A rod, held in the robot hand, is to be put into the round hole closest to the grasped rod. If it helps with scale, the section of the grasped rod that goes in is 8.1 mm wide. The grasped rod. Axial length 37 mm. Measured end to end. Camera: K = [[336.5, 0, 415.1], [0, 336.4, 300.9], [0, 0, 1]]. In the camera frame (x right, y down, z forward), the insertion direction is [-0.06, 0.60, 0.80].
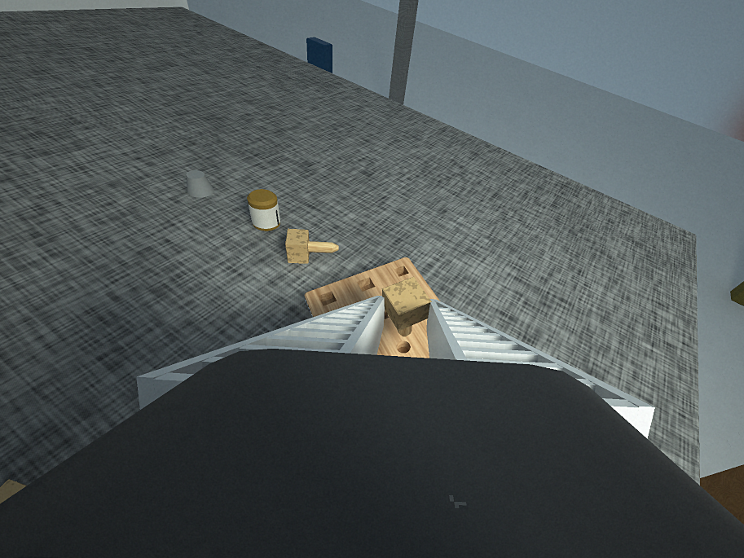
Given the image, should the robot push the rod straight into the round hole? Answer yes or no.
Yes. It's lined up and straight, so slide it straight in.
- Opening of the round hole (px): [403, 346]
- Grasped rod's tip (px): [404, 334]
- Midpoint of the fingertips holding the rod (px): [406, 312]
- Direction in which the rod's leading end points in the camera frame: [-0.06, 0.60, 0.80]
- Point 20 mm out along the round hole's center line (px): [404, 329]
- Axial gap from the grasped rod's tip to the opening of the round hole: 14.6 mm
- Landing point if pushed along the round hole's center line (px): [403, 346]
